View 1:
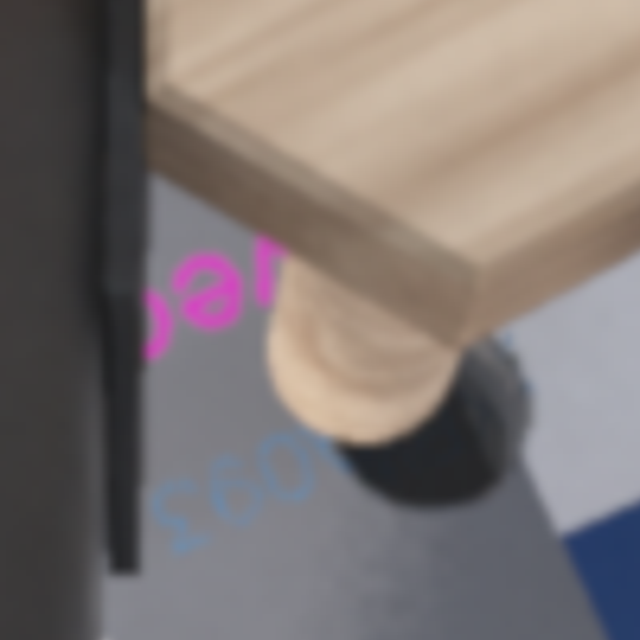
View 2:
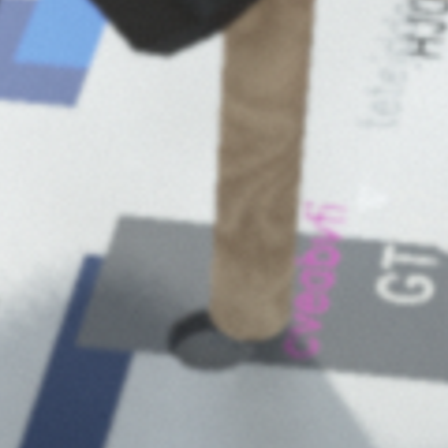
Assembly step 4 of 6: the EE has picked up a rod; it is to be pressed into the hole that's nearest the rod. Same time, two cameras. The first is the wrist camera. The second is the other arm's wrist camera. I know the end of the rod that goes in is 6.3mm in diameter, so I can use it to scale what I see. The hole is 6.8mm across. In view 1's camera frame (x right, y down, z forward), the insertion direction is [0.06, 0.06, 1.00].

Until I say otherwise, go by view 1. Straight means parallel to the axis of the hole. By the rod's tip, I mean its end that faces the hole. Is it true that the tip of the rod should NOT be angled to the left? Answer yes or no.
yes
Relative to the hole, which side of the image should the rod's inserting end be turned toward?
Right
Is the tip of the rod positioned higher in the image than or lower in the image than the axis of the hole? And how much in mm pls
Higher, 1.9 mm
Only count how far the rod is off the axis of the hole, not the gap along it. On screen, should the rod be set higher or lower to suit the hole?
lower
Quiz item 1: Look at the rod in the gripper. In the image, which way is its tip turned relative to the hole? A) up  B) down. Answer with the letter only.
B
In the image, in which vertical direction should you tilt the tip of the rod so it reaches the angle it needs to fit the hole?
Up
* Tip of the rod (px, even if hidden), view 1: [360, 354]
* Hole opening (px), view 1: [430, 411]
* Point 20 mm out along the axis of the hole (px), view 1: [448, 360]
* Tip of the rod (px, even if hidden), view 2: [249, 316]
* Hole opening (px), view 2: [212, 339]
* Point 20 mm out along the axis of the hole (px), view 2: [204, 141]
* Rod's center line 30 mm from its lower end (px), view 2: [268, 34]
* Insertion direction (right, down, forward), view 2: [-0.03, 0.76, 0.65]
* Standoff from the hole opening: 1.4 mm
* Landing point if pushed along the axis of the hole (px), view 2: [250, 329]
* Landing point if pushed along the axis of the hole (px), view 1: [359, 358]
